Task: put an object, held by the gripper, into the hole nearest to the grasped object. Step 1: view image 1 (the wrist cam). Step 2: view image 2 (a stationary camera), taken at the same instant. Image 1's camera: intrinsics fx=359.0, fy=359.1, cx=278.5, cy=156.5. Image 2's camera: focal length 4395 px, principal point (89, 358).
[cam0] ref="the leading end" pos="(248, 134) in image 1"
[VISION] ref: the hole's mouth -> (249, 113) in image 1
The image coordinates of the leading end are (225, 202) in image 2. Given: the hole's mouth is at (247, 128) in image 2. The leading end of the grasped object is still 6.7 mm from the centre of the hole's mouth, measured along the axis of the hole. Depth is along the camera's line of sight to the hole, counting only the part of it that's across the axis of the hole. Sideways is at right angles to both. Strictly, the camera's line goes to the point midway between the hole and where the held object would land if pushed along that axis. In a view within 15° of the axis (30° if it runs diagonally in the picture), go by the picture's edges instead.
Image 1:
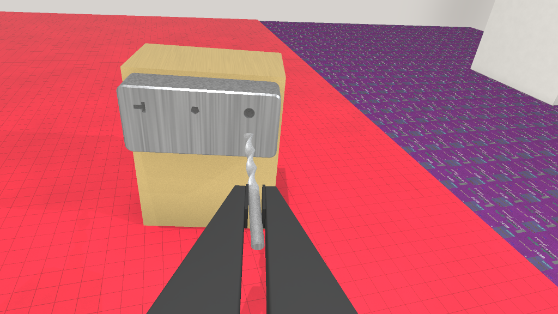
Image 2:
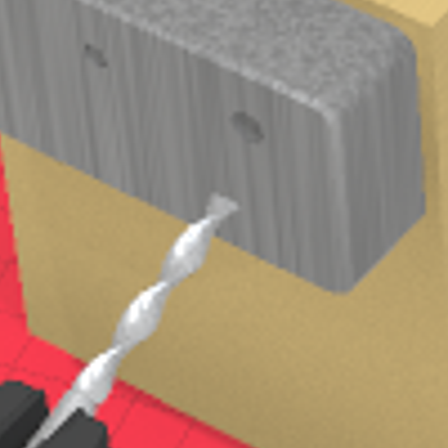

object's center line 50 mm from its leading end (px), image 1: (254, 207)
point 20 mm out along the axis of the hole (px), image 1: (248, 130)
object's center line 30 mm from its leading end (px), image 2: (113, 357)
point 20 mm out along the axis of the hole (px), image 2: (161, 210)
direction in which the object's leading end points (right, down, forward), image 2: [0.53, -0.74, 0.41]
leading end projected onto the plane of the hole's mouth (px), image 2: (253, 174)
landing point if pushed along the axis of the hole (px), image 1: (249, 128)
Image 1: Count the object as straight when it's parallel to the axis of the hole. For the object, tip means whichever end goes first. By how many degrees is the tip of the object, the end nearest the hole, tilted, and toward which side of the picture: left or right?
5° to the left
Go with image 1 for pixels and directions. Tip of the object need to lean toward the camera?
No
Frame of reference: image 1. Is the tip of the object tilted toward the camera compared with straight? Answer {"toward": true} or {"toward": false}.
{"toward": true}
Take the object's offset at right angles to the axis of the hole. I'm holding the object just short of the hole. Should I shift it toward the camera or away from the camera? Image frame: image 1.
I should shift it toward the camera.
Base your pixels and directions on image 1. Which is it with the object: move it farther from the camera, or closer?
Move it closer to the camera, 9.1 mm.
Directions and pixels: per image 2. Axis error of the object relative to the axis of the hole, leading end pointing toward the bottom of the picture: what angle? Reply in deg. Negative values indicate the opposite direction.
-9
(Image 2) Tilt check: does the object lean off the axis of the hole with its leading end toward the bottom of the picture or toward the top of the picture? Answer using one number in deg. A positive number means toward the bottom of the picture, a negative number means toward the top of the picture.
-9
